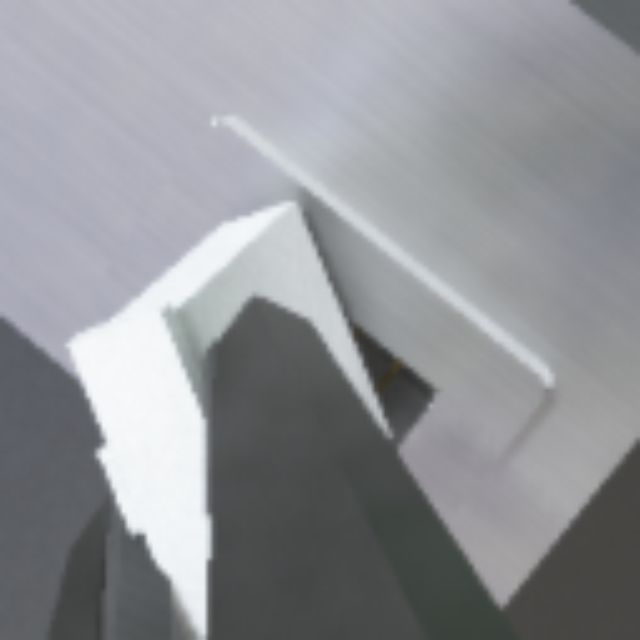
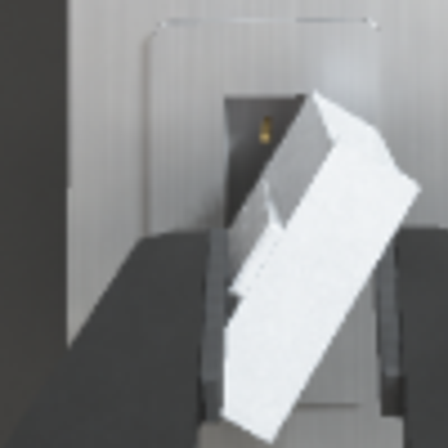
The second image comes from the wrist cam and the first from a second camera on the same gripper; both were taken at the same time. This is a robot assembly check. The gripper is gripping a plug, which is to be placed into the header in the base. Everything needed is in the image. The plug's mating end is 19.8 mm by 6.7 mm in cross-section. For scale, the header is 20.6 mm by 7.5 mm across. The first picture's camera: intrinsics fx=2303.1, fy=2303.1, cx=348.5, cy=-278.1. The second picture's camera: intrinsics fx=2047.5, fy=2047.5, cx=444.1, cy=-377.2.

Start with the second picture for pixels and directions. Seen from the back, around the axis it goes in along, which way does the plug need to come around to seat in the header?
Counterclockwise

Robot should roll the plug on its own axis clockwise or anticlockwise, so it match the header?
anticlockwise

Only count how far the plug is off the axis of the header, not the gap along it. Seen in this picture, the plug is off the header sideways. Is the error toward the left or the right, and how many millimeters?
Toward the right, 1.8 mm

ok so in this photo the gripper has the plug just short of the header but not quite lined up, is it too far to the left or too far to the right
too far to the right

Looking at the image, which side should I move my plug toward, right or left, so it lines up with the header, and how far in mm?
Left, 1.8 mm

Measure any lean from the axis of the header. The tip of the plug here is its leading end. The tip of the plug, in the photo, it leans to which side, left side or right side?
left

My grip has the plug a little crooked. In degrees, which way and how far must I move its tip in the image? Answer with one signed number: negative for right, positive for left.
-3°

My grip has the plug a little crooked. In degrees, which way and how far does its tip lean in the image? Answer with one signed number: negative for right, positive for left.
3°

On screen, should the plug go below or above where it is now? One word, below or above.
below

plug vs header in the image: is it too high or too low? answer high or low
high

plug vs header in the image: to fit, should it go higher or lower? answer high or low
low

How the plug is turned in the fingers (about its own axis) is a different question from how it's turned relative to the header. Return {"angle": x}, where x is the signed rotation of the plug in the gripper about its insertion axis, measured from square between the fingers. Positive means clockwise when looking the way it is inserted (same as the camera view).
{"angle": 32}

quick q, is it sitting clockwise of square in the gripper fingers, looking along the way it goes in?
yes

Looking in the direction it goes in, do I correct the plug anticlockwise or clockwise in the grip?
anticlockwise
